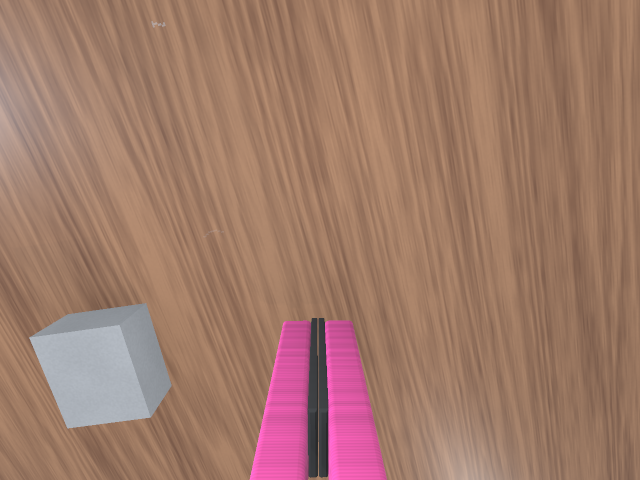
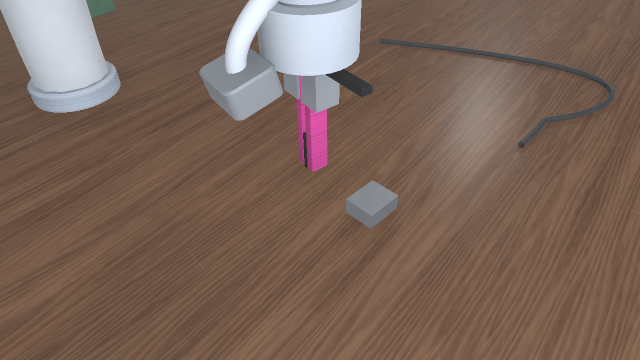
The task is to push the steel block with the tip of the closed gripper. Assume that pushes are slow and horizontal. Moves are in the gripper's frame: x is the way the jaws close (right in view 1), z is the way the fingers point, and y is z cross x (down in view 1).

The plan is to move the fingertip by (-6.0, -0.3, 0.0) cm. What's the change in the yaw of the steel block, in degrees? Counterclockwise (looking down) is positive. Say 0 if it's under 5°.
26

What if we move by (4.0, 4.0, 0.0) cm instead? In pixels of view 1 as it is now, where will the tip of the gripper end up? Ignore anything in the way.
(440, 449)
